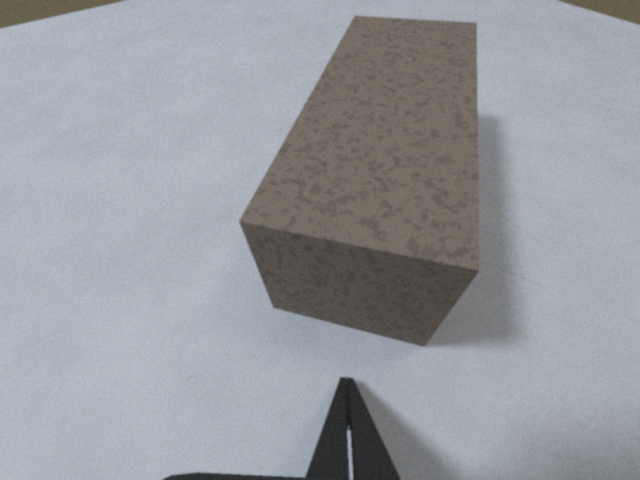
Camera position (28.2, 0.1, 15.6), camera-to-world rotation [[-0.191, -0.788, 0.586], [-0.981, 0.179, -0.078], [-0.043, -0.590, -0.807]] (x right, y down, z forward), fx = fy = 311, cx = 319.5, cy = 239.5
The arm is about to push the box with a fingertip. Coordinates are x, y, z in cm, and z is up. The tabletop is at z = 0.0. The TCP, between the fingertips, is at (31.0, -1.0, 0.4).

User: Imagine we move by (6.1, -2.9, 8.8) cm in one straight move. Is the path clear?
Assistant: No

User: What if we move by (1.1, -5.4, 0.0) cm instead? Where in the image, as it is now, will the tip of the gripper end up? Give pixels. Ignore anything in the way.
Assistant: (449, 336)

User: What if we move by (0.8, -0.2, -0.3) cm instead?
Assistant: (345, 367)

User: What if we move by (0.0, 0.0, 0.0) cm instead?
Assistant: (345, 385)

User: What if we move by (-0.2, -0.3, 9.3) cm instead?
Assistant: (371, 295)
